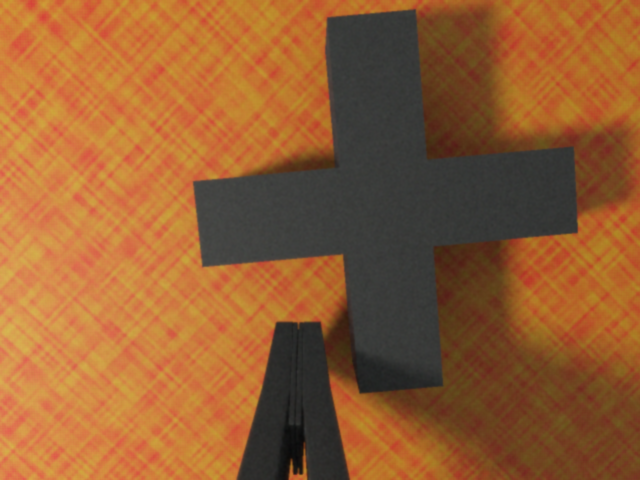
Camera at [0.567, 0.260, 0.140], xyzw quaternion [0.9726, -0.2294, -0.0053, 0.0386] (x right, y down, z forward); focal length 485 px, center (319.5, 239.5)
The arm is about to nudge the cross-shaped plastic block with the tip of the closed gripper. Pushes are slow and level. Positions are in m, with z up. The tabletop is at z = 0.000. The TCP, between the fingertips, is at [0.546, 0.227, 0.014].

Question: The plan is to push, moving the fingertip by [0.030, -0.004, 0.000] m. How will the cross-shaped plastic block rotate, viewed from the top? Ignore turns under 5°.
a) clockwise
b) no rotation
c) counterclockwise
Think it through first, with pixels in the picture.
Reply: The push goes from [299, 350] to [409, 314].
In the picture, it goes mostly right.
The center of mass is at [379, 206].
The push's line passes below the center of mass.
Pushing right, below the center of mass, turns it counterclockwise.
Answer: c

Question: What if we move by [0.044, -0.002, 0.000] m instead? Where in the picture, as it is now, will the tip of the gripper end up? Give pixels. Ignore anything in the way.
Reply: [453, 282]

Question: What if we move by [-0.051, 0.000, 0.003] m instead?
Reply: [125, 439]

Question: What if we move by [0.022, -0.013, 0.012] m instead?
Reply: [404, 373]

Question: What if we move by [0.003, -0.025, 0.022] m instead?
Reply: [356, 470]

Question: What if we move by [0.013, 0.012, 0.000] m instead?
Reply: [324, 287]
